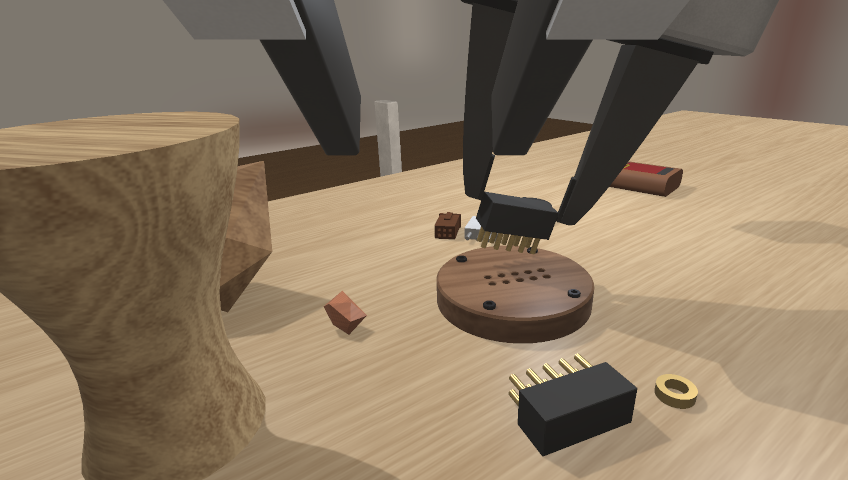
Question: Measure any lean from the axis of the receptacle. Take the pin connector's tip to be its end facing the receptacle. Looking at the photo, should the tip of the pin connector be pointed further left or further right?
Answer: It should be pointed further right.
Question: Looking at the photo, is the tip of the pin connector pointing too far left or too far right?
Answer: It's pointing too far left.
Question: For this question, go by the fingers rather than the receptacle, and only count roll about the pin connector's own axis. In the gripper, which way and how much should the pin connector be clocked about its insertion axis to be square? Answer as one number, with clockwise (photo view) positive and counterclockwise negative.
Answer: 22°
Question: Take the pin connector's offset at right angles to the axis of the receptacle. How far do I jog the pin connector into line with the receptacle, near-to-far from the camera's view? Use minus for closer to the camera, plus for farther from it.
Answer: -18.5 mm
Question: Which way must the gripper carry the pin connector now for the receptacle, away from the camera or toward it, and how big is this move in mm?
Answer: Toward the camera, 18.5 mm.
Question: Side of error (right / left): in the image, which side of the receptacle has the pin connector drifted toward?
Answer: Left
